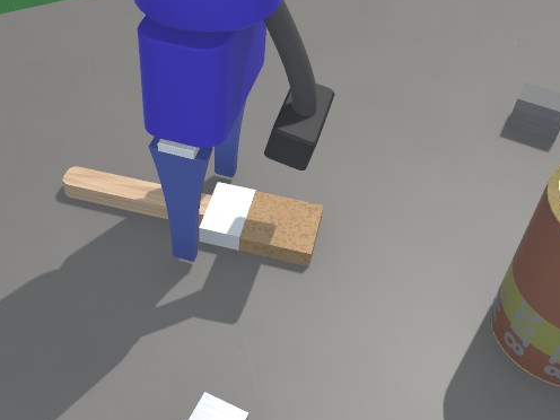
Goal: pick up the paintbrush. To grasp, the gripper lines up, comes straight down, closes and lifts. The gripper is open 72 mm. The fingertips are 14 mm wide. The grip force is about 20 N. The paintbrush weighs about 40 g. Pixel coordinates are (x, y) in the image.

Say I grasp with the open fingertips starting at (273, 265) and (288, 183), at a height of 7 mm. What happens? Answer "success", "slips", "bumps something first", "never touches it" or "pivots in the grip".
success
